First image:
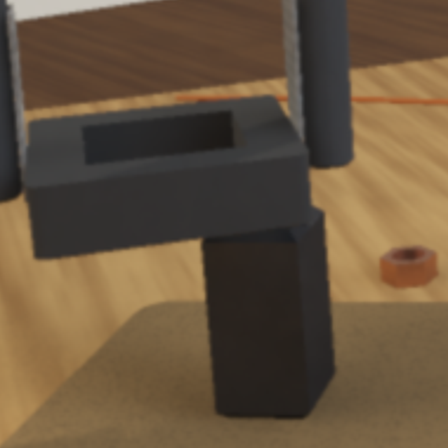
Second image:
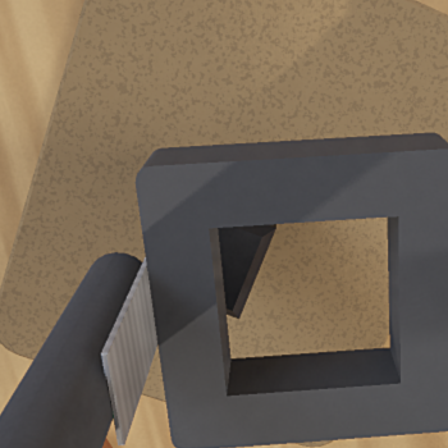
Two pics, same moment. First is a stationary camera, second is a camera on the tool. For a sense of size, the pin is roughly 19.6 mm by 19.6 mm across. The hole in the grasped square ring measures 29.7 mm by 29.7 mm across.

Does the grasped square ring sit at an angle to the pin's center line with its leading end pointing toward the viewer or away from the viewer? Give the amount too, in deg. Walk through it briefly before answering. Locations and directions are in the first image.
Leading end at [169, 203]
10 mm back along its center line: [164, 155]
If it were straight, that would be at [164, 155]
The difference has a component of 0.0 px away from the viewer
At about 1.37 px/mm, that's 0.0 / 1.37 = 0.0 mm
Its tail end leans asin(0.0 / 10) = 0° that way
Answer: 0°

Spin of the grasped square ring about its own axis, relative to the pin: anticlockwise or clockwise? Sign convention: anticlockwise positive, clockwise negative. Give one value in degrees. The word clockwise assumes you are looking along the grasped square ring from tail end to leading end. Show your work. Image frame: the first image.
Across its leading end, its midline runs from [34, 220] to [295, 186]
Matched to the pin, that would run from [47, 202] to [291, 203]
So it's rolled about 25° anticlockwise
Answer: 25

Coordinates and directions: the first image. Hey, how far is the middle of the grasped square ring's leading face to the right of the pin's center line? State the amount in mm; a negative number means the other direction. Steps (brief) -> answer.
Leading end at [169, 203], pin at [263, 216]
Gap along the axis ≈ 4.5 mm
Pushed straight on, it lands at [171, 224]
Its miss has a component of 92.8 px to the left
Scale that way ≈ 5.14 px/mm
Offset = 92.8 / 5.14 = 18.1 mm
Answer: -18.1

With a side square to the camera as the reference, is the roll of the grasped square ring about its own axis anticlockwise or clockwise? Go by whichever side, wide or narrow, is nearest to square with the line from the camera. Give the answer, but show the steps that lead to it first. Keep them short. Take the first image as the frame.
Across its leading end, its midline runs from [34, 220] to [295, 186]
Square to the camera, that would run from [34, 219] to [296, 188]
So it's rolled about 3° anticlockwise
Answer: Anticlockwise

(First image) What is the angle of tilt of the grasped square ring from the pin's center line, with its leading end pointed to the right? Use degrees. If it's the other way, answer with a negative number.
0
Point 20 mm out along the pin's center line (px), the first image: [256, 123]
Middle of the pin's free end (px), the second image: [206, 260]
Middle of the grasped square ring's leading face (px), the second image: [306, 278]
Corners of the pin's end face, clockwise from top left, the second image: [179, 206], [262, 237], [232, 310], [152, 282]
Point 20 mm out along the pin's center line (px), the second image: [196, 302]
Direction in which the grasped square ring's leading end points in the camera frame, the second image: [-0.07, -0.36, 0.93]
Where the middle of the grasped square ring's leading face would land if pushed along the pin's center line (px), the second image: [305, 270]

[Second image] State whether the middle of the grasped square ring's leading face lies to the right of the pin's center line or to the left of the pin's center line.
Right

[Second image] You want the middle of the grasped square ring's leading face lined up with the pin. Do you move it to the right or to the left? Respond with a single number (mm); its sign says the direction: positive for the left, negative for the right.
18.1
